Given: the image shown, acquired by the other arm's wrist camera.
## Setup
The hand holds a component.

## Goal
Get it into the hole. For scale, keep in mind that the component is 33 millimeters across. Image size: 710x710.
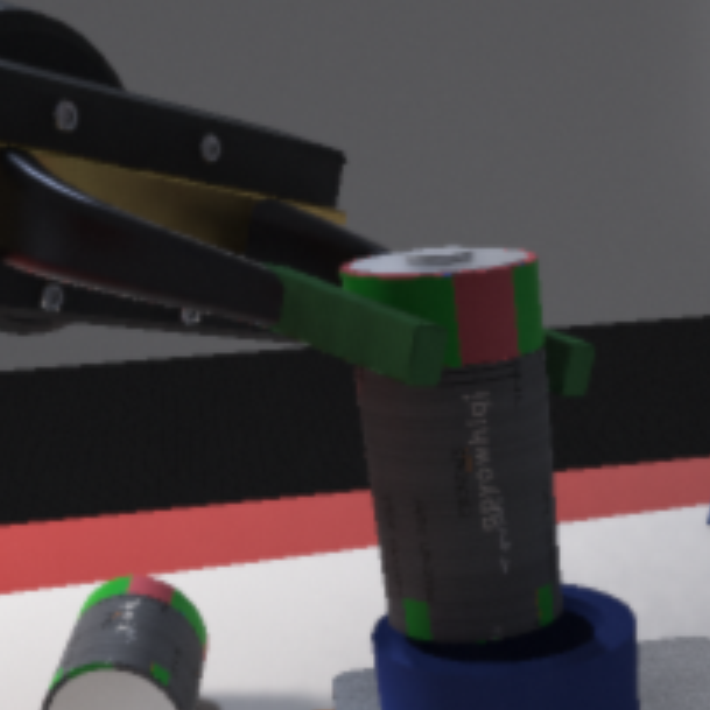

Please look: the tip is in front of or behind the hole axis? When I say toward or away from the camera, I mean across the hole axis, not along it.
Behind
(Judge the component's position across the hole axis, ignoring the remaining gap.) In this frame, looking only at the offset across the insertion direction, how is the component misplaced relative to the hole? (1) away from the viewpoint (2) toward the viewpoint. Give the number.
1
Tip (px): [476, 613]
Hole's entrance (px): [504, 624]
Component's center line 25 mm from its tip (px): [462, 478]
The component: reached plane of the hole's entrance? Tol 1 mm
Yes
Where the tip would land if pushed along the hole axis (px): [476, 617]
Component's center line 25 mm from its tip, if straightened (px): [464, 479]
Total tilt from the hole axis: 2°
